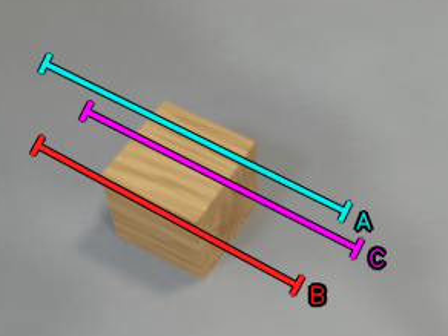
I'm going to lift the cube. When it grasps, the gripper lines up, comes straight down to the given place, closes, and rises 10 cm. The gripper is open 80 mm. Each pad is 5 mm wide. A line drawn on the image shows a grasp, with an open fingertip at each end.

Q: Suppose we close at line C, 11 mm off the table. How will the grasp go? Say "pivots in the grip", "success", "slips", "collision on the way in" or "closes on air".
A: success
